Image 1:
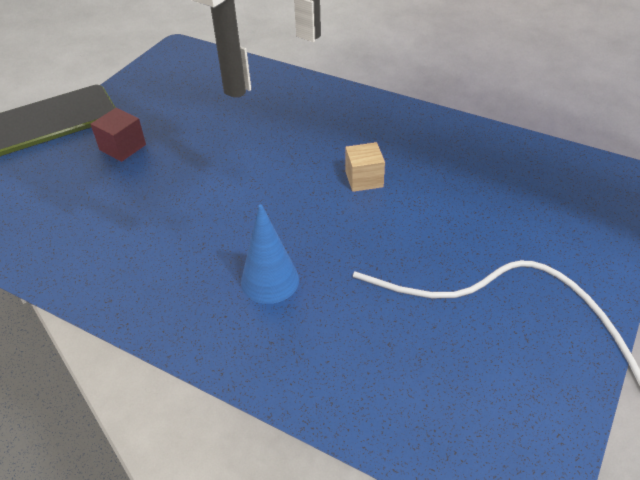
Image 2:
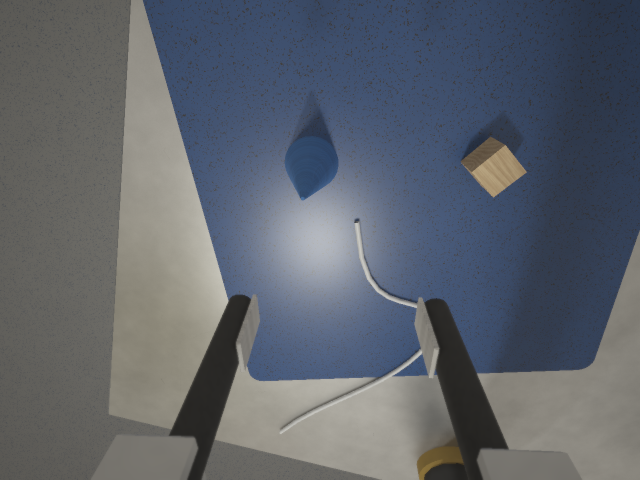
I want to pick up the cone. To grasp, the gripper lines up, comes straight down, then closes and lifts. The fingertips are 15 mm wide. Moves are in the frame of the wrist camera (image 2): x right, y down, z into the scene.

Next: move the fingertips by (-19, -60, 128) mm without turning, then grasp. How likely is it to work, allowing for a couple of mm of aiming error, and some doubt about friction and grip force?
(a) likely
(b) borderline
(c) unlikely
c
